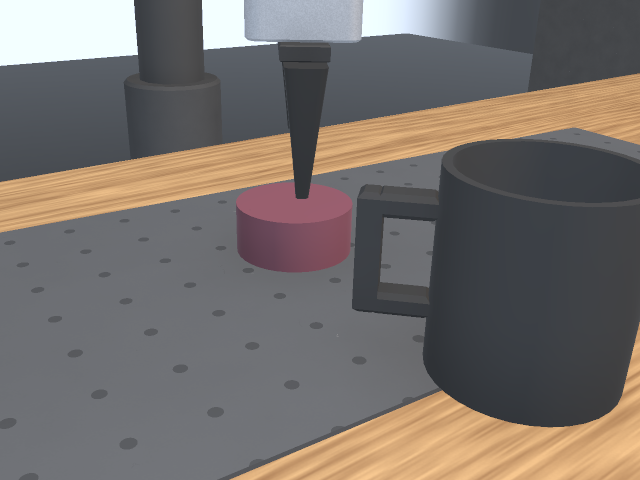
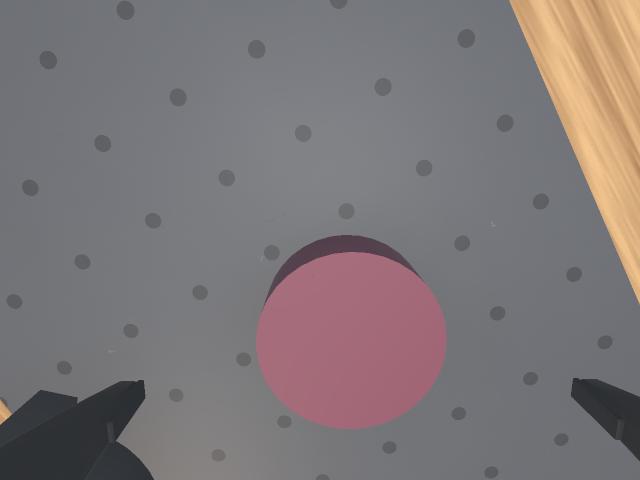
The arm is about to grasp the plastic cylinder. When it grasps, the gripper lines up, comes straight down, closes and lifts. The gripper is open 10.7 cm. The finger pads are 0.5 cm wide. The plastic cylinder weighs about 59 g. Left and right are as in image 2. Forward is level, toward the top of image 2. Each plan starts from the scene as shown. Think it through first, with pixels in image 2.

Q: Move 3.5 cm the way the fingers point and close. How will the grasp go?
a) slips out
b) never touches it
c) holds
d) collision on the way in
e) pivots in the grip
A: Open fingertips: (186, 330) and (510, 329)
Their height above the table: 1.3 cm
Way in: clear.
The fingers overlap it by 1.2 cm from their tips.
Width at the pads: 5.7 cm
Once gripped, the pads press on it head-on.
Weight: about 59 g
Center of mass: (348, 327), 0.1 cm horizontally from the middle of where it's gripped
The pads can hold that.
Answer: c

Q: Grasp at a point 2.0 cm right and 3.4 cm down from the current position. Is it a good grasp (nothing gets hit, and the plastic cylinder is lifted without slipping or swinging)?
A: Open fingertips: (245, 332) and (571, 330)
Their height above the table: 1.4 cm
Way in: clear.
The fingers overlap it by 1.1 cm from their tips.
Width at the pads: 5.6 cm
Once gripped, the pads press on it head-on.
Weight: about 59 g
Center of mass: (348, 327), 0.1 cm horizontally from the middle of where it's gripped
The pads can hold that.
Answer: Yes.

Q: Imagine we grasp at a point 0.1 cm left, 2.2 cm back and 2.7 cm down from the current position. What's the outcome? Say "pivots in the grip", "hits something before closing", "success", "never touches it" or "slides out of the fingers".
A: Open fingertips: (179, 403) and (510, 401)
Their height above the table: 2.1 cm
Way in: clear.
The fingers overlap it by 0.4 cm from their tips.
They meet a corner or a slope.
That's too steep for friction to hold.
Answer: slides out of the fingers
